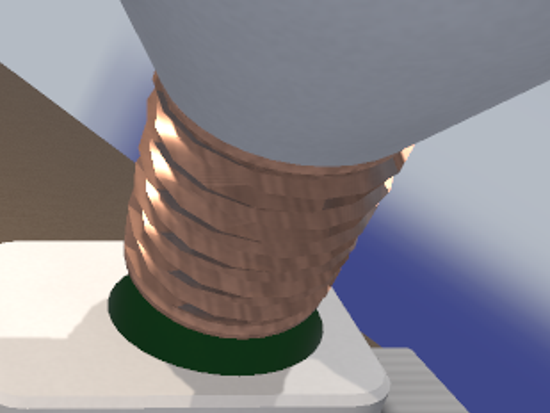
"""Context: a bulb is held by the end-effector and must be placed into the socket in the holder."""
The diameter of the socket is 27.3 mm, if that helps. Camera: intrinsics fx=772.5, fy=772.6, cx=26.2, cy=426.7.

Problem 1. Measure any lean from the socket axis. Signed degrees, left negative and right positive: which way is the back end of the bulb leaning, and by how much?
+6.0°
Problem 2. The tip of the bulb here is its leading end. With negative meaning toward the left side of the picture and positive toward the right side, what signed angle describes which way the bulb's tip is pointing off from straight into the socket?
-6.0°
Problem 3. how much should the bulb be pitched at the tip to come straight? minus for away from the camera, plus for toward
+18.3°
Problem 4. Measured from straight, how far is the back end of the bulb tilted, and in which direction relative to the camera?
18.3°, toward the camera
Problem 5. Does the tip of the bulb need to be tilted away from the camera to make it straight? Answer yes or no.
no
